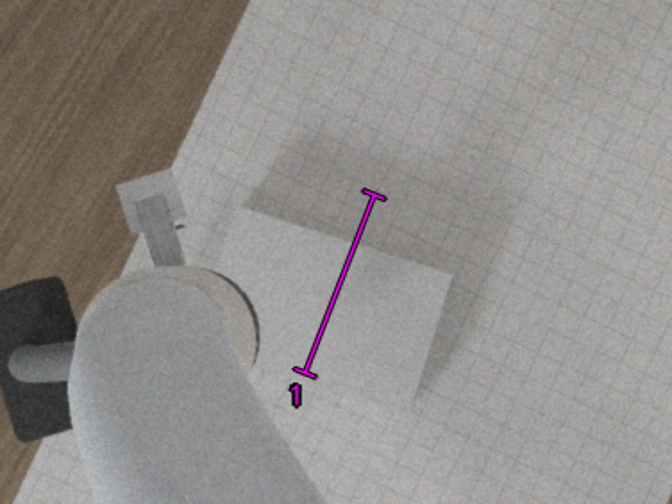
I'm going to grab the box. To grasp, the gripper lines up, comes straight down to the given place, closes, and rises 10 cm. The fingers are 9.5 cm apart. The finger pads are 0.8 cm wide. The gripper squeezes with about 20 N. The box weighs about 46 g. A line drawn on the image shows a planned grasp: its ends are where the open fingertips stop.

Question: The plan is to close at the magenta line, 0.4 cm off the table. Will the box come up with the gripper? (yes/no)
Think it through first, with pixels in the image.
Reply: Open fingertips: (305, 372) and (374, 194)
Way in: a finger hits the box at (311, 379).
Answer: no
